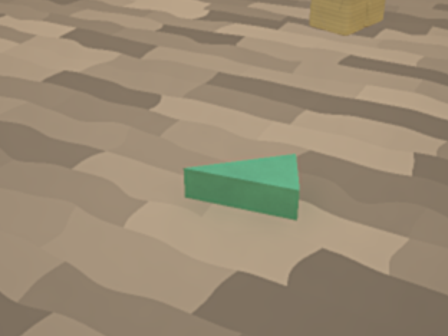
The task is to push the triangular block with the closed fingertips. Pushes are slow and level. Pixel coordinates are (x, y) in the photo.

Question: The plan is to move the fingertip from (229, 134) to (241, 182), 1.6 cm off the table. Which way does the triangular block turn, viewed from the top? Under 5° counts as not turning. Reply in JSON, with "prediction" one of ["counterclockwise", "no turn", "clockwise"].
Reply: {"prediction": "counterclockwise"}
